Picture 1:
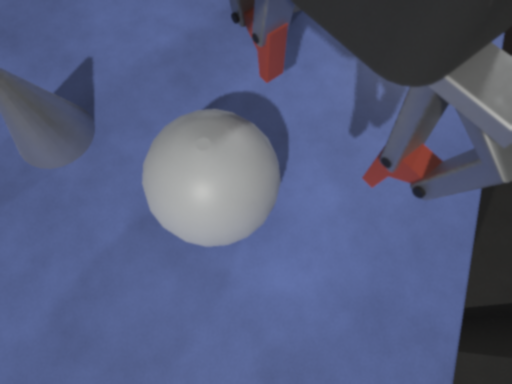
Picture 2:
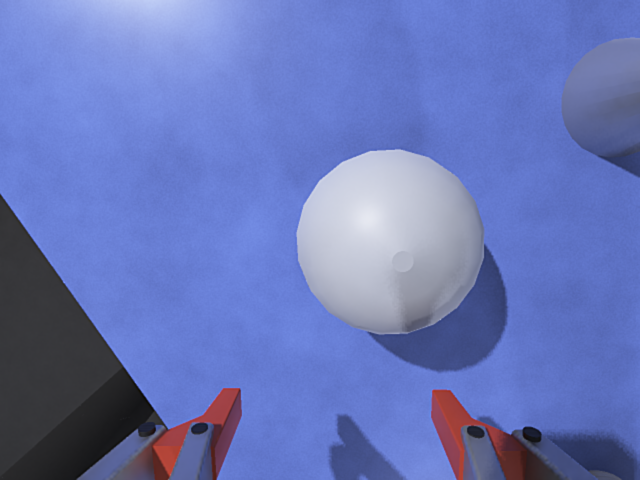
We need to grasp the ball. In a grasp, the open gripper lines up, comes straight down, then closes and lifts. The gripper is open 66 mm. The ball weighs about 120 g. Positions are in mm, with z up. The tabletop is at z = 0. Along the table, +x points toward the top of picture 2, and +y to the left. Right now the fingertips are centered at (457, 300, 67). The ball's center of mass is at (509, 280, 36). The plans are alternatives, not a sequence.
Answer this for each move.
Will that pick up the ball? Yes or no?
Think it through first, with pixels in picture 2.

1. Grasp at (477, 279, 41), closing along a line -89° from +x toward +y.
Open fingertips: (307, 321) and (471, 321)
Their height above the table: 41 mm
Way in: clear.
The fingers overlap it by 19 mm from their tips.
They meet a corner or a slope.
That's too steep for friction to hold.
Answer: No

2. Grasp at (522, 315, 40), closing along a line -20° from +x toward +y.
Open fingertips: (272, 285) and (327, 127)
Their height above the table: 40 mm
Way in: clear.
The fingers overlap it by 12 mm from their tips.
They meet a corner or a slope.
That's too steep for friction to hold.
Answer: No
